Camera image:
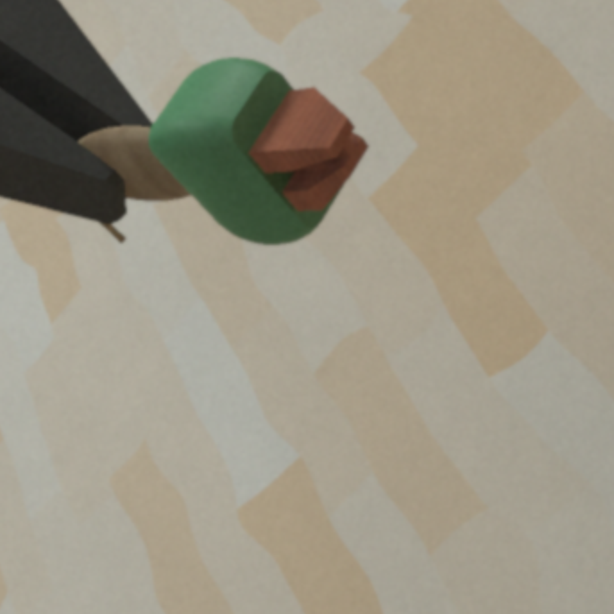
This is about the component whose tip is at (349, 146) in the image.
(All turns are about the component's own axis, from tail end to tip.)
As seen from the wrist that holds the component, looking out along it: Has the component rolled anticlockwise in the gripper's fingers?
no

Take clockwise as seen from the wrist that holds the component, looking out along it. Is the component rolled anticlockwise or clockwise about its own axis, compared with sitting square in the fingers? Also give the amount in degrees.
14° clockwise

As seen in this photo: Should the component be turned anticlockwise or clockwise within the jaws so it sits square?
clockwise
